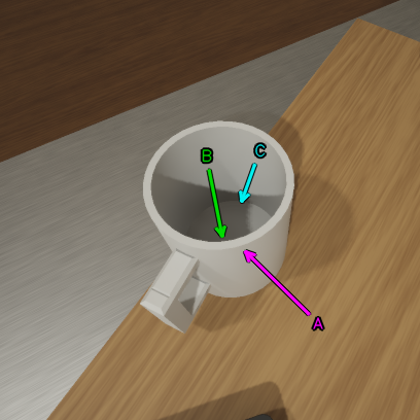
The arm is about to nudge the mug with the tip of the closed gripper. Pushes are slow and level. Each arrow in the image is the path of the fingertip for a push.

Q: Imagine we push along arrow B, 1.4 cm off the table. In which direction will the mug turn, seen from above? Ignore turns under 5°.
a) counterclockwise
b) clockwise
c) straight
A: c
